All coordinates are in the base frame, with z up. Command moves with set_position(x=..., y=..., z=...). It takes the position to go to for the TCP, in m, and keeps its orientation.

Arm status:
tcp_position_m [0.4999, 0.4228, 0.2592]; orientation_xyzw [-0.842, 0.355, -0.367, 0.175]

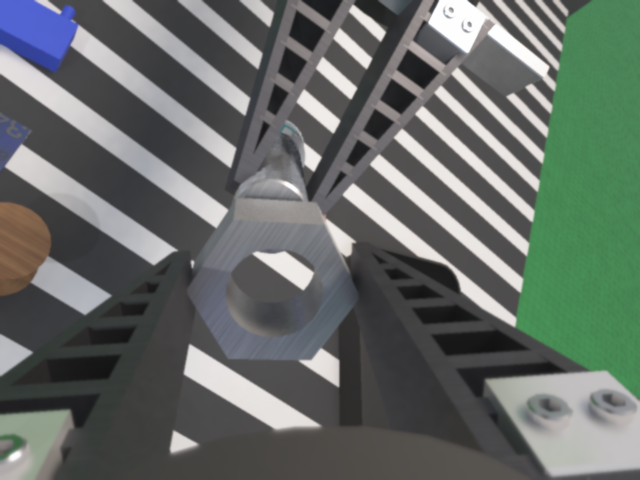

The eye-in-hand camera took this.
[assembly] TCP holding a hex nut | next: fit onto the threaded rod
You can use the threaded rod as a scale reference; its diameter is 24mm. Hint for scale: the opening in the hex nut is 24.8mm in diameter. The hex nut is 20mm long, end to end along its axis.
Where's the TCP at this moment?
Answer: [0.4999, 0.4228, 0.2592]
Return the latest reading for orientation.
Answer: [-0.842, 0.355, -0.367, 0.175]
